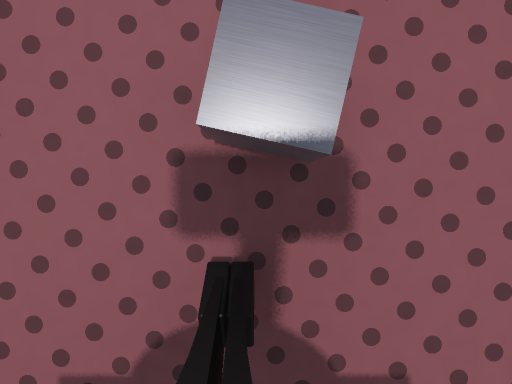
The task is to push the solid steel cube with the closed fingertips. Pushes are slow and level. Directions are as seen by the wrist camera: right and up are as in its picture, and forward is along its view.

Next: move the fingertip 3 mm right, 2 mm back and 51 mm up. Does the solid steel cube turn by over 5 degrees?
Yes.
